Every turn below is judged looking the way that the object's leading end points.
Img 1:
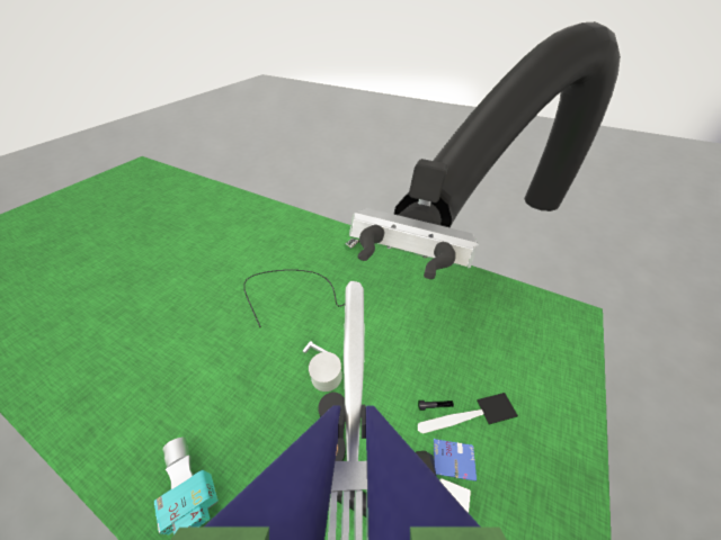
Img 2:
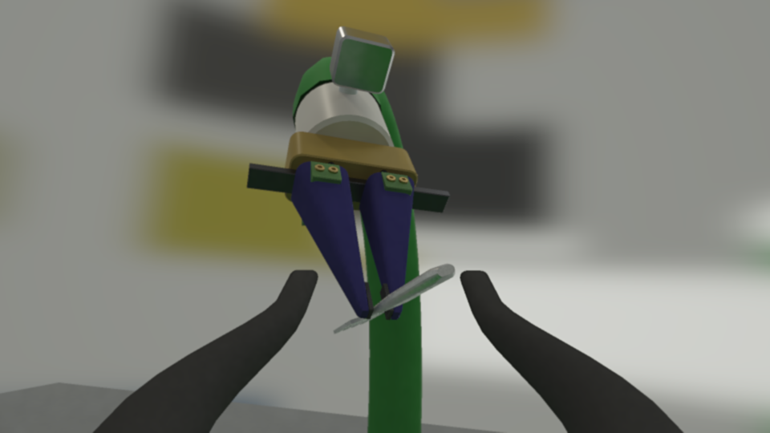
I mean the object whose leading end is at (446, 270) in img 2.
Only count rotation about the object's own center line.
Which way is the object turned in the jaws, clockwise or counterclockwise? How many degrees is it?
21 deg clockwise

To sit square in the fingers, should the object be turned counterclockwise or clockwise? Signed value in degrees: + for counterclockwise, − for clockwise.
+21
